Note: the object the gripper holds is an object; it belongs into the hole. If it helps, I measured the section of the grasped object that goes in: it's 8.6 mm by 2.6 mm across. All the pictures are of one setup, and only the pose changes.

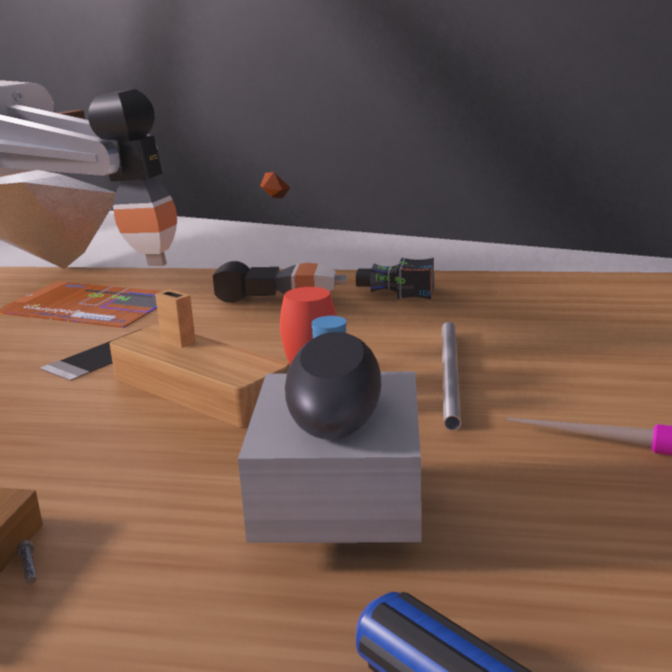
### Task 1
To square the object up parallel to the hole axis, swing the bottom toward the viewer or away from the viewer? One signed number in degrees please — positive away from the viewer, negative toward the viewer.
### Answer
2
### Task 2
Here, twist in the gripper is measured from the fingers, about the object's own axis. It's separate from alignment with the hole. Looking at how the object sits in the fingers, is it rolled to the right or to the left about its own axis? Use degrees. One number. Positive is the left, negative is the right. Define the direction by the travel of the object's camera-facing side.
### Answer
-13
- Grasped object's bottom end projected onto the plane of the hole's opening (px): (160, 288)
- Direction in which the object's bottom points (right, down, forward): [0.15, 0.92, 0.36]
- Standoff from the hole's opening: 10 mm

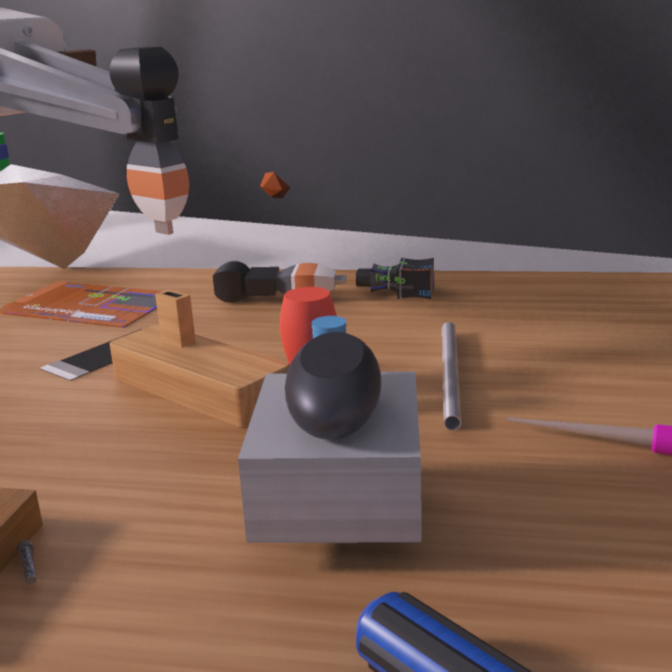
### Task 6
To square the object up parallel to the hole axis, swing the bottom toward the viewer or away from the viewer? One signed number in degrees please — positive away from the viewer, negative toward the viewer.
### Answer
0
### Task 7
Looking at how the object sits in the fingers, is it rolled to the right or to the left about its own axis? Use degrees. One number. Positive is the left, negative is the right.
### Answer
0
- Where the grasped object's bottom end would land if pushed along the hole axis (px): (172, 294)
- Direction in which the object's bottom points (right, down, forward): [0.05, 0.93, 0.37]
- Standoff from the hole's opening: 26 mm

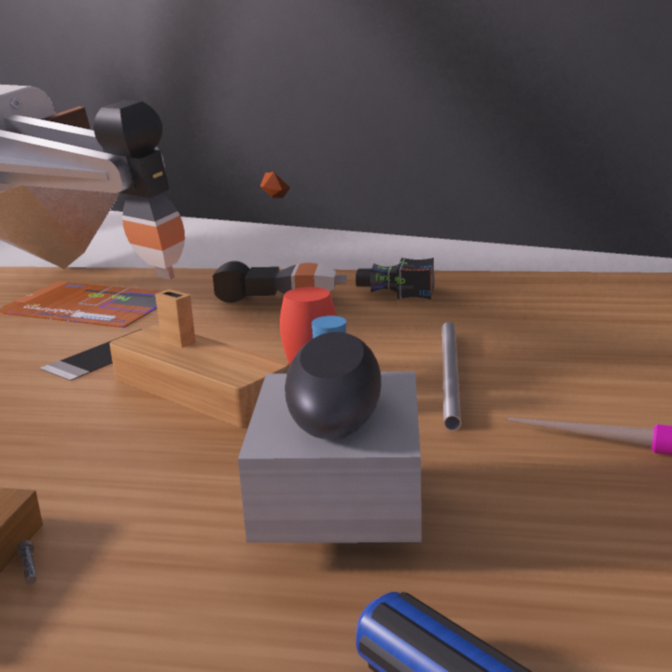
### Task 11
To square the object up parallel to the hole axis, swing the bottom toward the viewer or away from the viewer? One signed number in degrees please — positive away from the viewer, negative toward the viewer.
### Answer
-6
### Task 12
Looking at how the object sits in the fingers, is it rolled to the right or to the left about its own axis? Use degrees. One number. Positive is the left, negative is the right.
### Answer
0
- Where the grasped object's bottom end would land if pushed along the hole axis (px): (168, 295)
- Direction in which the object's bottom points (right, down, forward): [0.14, 0.87, 0.48]
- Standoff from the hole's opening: 8 mm

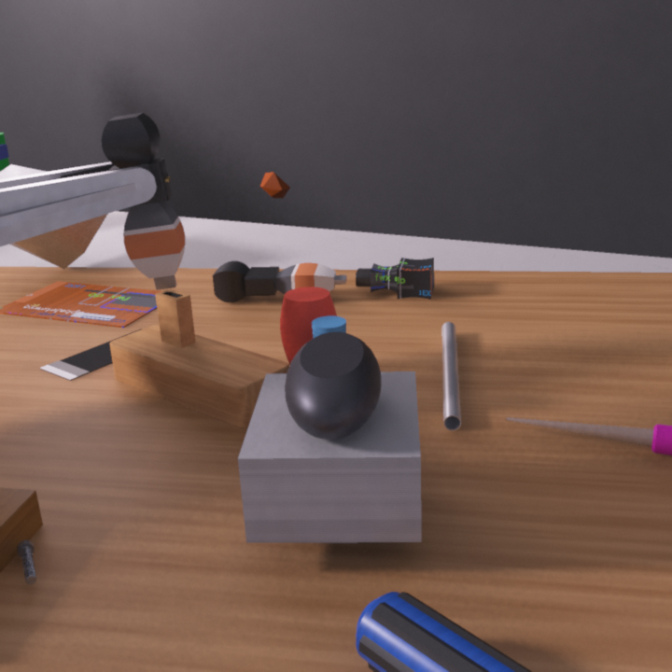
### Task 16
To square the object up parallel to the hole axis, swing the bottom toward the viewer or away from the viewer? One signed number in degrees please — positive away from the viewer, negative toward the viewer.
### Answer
0
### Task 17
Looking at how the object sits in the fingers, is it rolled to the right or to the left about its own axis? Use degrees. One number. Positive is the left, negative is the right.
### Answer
27
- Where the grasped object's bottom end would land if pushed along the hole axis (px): (167, 291)
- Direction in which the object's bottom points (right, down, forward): [0.15, 0.91, 0.39]
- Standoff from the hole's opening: 2 mm
